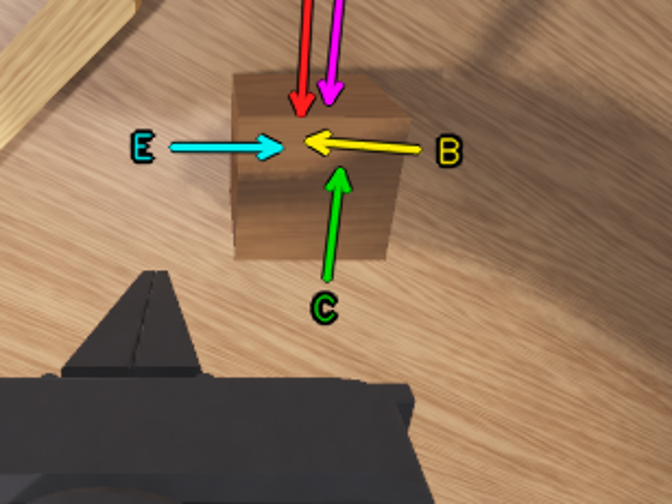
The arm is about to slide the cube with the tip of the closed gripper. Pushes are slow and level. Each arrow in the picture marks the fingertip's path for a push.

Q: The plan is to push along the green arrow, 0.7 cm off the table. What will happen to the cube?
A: It slides, and turns counterclockwise by about 15° (seen from above).

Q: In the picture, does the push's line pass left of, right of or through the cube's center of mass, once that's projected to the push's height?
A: Right of it

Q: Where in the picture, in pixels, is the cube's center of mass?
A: [304, 161]

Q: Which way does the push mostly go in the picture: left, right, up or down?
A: up

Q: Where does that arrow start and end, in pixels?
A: From [327, 278] to [340, 171]
